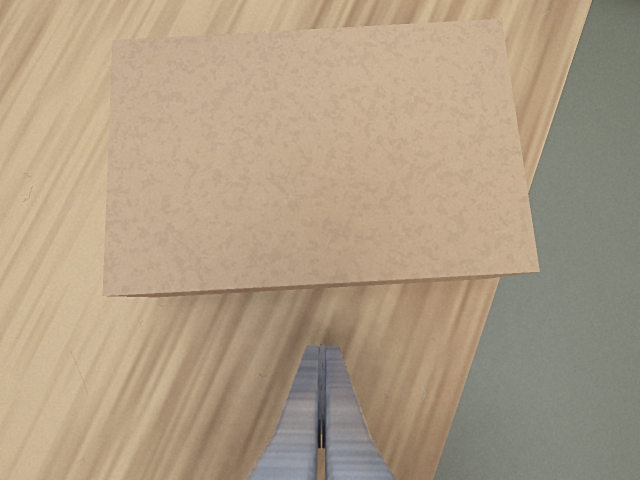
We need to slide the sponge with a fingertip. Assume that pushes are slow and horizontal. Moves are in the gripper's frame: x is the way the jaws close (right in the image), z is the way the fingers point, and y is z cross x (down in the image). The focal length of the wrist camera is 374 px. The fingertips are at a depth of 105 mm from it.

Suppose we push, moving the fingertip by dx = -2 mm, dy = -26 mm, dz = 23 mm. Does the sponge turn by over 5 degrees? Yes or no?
No

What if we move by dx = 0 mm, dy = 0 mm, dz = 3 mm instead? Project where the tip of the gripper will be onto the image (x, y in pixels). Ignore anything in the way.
(322, 351)
